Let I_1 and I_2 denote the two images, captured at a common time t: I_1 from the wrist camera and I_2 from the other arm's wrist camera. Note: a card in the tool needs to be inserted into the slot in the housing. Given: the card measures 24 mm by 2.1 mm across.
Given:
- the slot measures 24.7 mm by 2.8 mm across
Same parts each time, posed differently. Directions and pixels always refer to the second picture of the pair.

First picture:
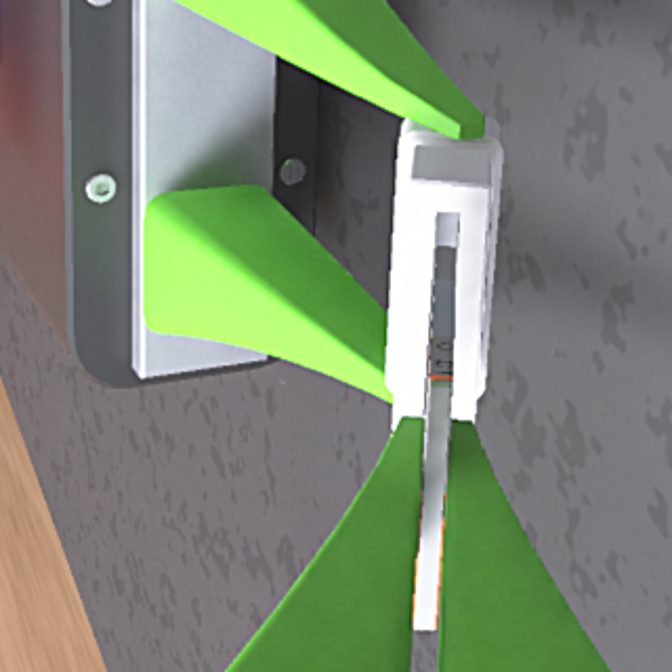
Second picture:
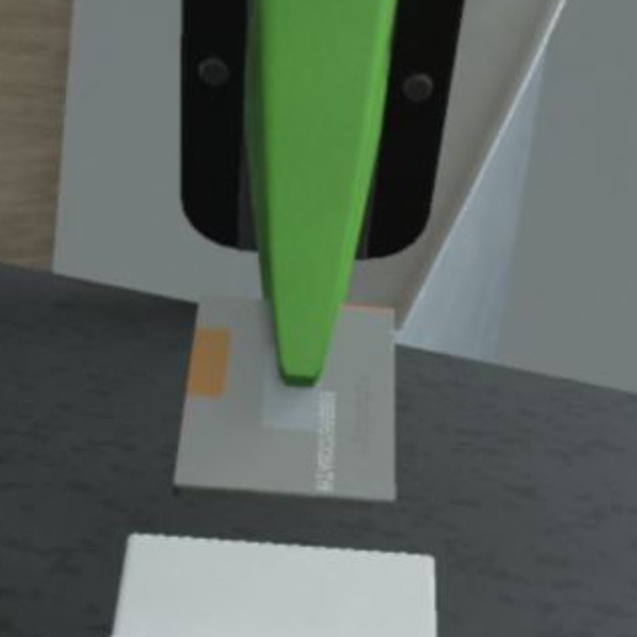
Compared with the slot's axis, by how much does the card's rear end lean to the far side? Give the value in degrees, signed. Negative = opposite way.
0

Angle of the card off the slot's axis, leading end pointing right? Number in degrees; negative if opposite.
0

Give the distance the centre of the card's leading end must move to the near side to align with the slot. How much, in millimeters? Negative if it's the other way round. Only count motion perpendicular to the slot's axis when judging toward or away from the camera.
0

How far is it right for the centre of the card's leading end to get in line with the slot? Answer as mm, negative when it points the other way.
0
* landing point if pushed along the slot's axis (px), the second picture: (279, 571)
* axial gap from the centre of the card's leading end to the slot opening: 10 mm

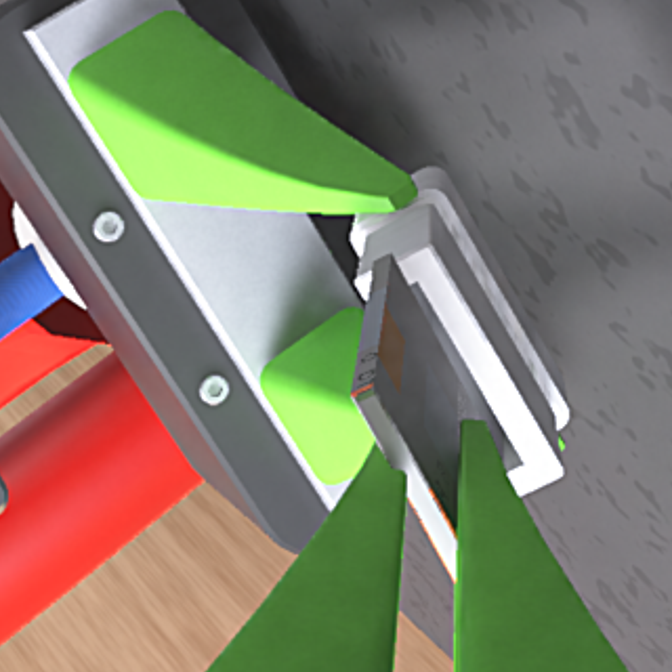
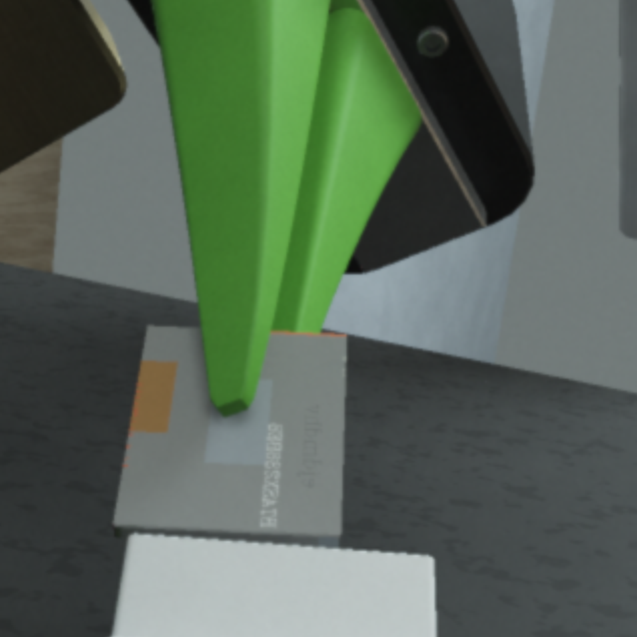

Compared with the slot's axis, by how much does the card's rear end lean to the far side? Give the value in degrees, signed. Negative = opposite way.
0

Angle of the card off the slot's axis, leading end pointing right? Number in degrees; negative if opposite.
0

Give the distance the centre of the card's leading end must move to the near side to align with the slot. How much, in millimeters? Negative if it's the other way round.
0

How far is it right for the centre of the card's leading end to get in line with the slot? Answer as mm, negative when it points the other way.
6
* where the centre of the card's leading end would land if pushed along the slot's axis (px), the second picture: (223, 566)
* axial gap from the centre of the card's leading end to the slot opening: 4 mm
